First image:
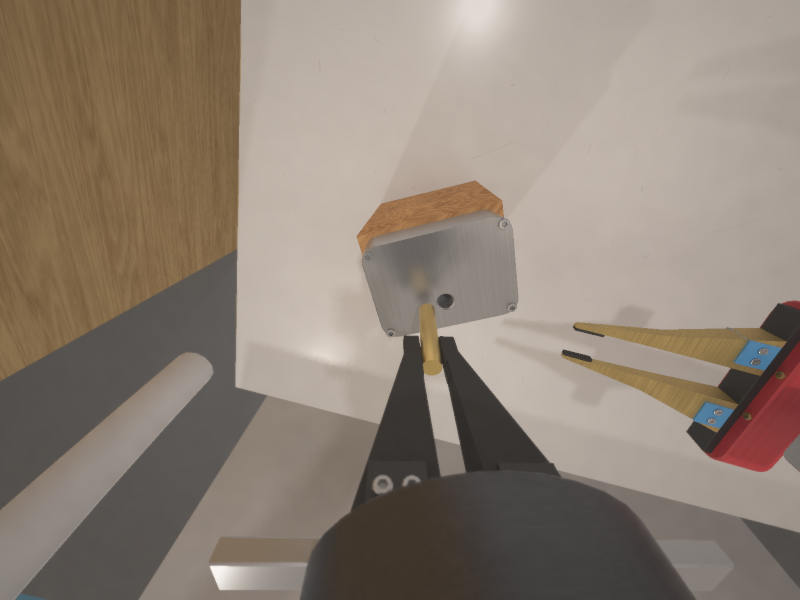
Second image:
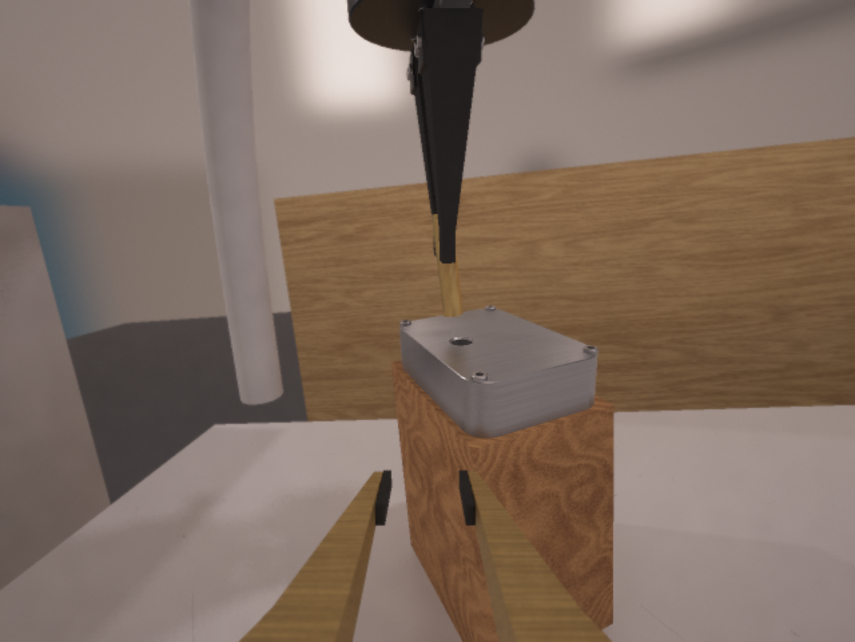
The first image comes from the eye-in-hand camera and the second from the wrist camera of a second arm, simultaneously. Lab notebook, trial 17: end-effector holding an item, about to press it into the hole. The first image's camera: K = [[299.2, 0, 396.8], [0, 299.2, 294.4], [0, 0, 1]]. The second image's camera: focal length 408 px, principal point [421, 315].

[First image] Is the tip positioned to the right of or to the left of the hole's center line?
Left
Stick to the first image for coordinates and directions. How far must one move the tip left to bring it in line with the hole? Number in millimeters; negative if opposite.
-13.6
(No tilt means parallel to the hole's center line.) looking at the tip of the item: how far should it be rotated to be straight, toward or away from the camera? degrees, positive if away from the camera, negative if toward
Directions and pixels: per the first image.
+3.3°
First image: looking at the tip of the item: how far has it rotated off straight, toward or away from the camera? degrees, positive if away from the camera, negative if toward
-3.3°
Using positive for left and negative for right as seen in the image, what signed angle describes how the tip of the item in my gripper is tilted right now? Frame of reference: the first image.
-3.3°
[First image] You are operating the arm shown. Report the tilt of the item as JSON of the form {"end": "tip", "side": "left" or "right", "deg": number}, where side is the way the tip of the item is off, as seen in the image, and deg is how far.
{"end": "tip", "side": "right", "deg": 3.3}
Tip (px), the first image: [426, 310]
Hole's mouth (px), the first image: [445, 301]
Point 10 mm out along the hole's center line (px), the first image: [447, 308]
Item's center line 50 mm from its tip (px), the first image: [431, 363]
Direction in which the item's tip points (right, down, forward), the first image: [0.04, -0.49, 0.87]
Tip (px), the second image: [453, 314]
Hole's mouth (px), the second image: [461, 341]
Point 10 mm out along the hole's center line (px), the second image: [460, 322]
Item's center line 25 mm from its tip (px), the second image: [447, 268]
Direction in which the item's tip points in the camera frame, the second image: [0.13, 0.96, 0.25]
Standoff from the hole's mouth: 10.5 mm
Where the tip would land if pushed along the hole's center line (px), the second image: [453, 332]
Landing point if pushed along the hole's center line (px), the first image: [425, 302]
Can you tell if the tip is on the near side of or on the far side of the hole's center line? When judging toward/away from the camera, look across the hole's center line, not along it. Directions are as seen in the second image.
Far side
